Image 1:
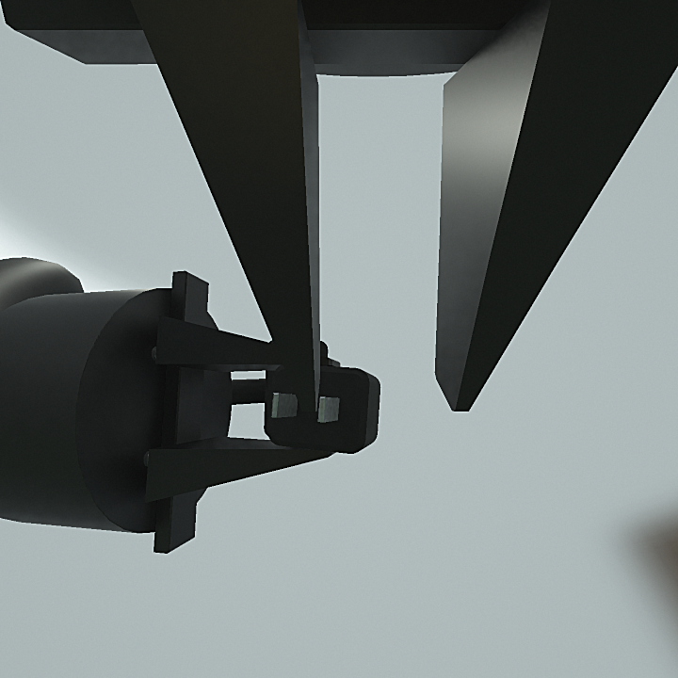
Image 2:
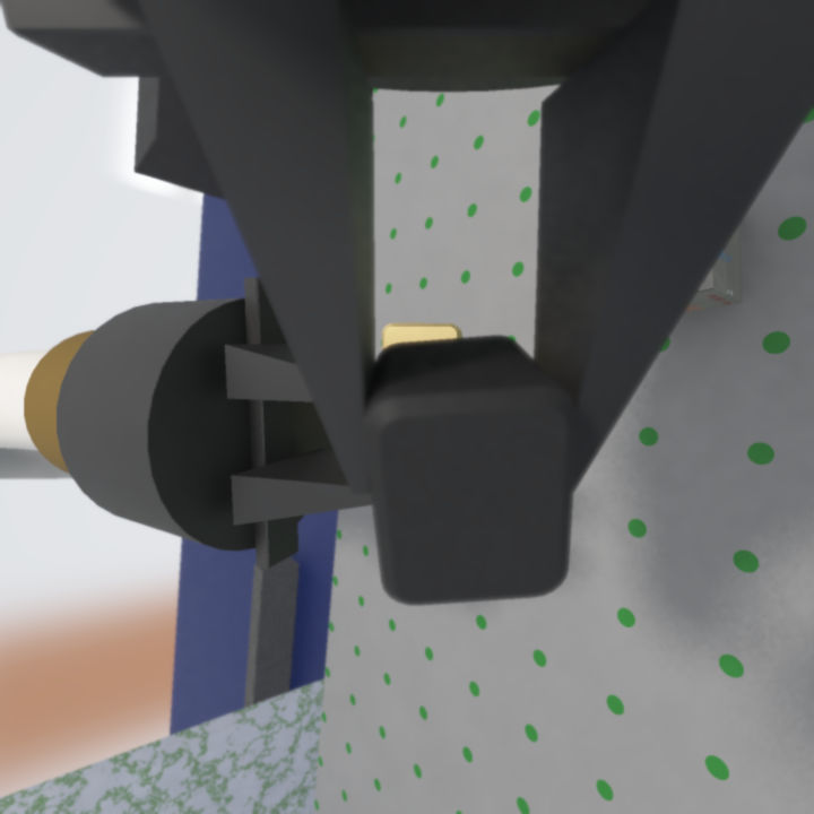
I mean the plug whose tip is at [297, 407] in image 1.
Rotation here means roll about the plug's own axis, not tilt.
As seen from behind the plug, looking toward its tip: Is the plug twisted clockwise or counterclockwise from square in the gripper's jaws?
Counterclockwise
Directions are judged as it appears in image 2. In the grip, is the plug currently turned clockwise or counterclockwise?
Counterclockwise
